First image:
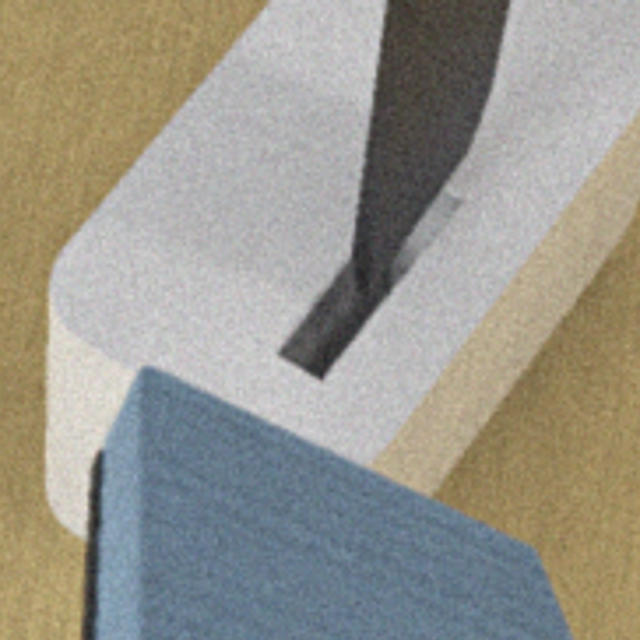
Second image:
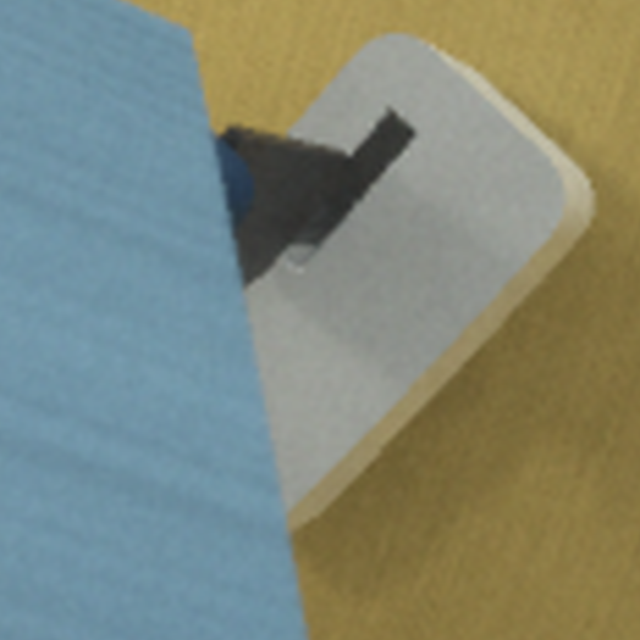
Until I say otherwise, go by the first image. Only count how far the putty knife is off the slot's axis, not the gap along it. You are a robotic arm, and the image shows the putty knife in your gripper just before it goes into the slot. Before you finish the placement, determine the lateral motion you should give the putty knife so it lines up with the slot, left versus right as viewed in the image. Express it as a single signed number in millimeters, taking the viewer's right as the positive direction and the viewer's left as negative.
-3.0 mm
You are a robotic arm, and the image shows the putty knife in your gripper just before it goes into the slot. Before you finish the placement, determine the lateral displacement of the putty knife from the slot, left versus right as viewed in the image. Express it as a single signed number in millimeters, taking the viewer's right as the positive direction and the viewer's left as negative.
+3.0 mm
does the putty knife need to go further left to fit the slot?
yes
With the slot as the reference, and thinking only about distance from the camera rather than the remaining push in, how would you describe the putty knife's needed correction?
Closer to the camera
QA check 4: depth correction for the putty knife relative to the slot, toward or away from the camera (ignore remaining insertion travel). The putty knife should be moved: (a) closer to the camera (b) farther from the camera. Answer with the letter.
a
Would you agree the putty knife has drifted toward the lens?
No
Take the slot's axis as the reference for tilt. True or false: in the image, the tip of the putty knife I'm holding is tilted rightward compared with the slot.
True
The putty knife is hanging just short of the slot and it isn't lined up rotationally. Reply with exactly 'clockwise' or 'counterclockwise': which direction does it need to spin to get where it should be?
clockwise
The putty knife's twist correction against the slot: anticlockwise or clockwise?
The twist correction is clockwise.
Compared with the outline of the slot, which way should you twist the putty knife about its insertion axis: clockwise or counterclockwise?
Twist it clockwise.
